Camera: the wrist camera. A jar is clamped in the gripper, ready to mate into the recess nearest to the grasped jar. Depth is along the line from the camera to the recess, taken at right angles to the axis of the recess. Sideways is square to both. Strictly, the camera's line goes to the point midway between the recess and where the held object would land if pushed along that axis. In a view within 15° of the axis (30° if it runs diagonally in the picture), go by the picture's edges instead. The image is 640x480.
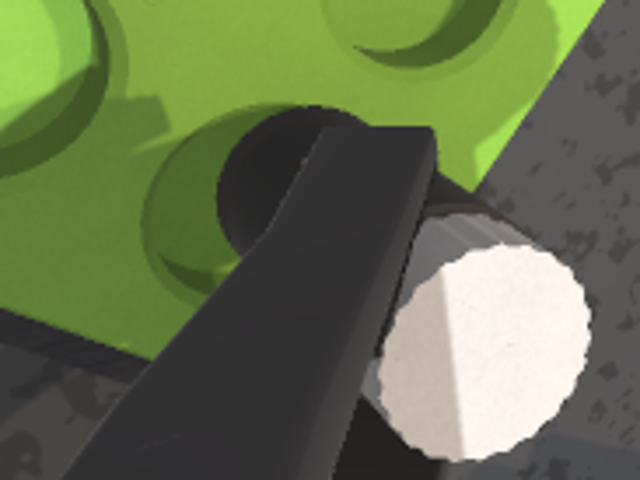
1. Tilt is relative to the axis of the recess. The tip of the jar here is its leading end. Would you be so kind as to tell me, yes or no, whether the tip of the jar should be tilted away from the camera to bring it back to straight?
No
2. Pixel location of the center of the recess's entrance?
(262, 211)
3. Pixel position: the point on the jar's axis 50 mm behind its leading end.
(426, 297)
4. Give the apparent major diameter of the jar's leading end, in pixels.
157 px
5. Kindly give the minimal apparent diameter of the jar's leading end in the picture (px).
140 px
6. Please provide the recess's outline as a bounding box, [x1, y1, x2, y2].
[154, 115, 359, 304]
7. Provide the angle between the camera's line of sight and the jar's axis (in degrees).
25°
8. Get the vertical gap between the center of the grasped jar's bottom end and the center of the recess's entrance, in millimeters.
1.8 mm
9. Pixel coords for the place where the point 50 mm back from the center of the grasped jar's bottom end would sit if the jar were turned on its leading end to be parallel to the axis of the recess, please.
(450, 329)
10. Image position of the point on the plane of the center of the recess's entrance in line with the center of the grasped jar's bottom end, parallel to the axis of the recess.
(300, 184)
